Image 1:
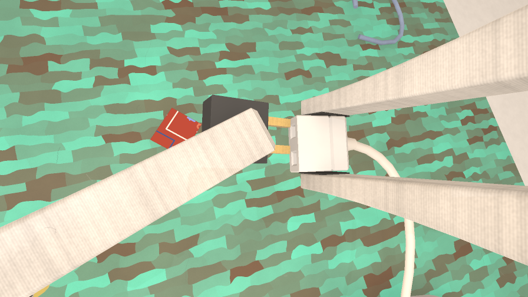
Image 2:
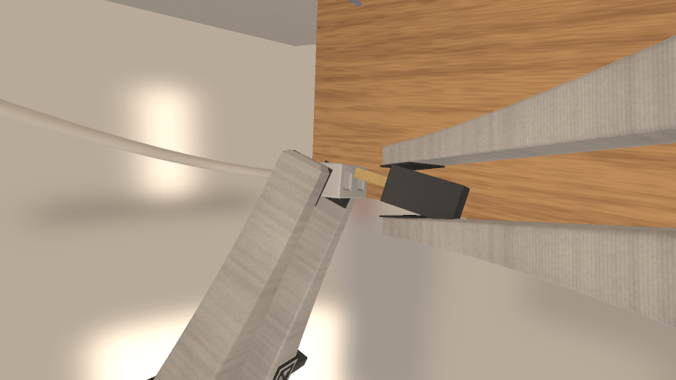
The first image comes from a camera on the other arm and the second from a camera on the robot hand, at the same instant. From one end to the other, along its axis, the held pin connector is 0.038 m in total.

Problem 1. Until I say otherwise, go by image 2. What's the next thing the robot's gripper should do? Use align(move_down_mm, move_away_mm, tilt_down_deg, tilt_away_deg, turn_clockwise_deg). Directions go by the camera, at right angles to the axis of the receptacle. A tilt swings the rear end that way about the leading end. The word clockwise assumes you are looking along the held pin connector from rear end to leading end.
align(3.4, -4.0, -13, -3, -2)
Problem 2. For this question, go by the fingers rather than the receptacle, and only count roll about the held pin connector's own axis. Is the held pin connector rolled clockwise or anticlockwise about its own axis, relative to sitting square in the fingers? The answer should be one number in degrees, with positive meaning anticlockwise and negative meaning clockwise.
1
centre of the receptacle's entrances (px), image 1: (293, 144)
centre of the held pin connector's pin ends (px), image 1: (288, 136)
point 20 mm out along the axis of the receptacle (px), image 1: (248, 145)
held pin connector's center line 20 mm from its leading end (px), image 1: (247, 133)
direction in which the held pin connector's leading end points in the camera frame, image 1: [0.89, 0.06, 0.45]
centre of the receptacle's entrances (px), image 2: (354, 182)
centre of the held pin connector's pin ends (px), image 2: (362, 173)
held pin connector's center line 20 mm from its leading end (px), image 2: (411, 189)
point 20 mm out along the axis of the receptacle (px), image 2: (406, 186)
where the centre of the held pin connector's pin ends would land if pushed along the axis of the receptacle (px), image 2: (359, 173)
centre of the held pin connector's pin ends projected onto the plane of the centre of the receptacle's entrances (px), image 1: (290, 136)
